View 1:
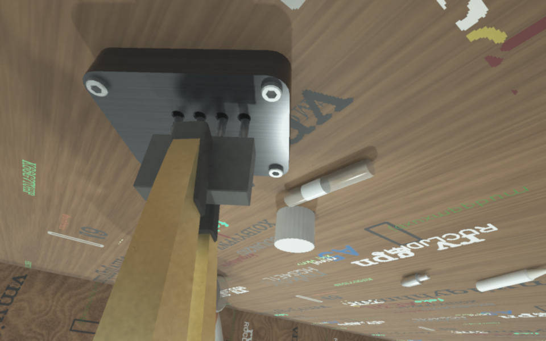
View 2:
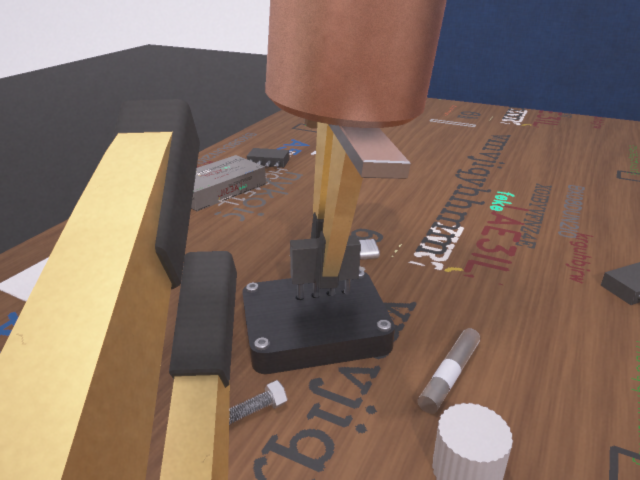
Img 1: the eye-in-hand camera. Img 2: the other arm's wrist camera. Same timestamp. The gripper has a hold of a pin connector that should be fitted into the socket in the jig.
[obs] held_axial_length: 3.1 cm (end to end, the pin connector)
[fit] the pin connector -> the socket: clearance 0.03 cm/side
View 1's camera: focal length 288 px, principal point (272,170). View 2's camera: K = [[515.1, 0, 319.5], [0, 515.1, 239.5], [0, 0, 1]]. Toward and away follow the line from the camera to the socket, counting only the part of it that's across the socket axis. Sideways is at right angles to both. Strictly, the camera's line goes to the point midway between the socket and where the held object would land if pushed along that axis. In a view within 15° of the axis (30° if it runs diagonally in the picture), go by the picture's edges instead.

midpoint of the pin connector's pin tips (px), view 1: (211,120)
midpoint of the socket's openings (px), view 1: (210,116)
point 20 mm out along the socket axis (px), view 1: (197,162)
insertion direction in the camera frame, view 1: [0.09, -0.82, 0.56]
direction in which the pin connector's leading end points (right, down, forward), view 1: [0.06, -0.83, 0.56]
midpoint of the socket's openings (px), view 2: (323,294)
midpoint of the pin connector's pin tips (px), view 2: (324,294)
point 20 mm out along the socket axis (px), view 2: (322,261)
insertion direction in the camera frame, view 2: [0.01, 0.86, 0.50]
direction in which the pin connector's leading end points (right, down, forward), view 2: [-0.02, 0.87, 0.50]
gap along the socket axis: 0.5 mm
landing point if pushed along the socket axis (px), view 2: (324,295)
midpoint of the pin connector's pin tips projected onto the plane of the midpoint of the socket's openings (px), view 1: (212,119)
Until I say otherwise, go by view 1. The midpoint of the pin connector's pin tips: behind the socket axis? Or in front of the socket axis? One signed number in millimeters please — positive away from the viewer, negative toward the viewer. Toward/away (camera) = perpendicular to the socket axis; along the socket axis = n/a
1.0
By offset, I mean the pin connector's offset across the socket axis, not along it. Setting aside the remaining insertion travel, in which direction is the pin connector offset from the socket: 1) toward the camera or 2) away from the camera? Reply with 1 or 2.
2
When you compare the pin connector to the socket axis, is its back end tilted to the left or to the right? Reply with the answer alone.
right
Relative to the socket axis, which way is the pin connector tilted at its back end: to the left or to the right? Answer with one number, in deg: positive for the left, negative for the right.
-2
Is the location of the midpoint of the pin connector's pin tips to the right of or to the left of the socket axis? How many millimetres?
right, 0.7 mm
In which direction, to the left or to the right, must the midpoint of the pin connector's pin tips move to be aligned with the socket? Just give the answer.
left
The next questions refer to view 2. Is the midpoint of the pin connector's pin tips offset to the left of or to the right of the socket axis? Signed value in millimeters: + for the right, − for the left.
0.5
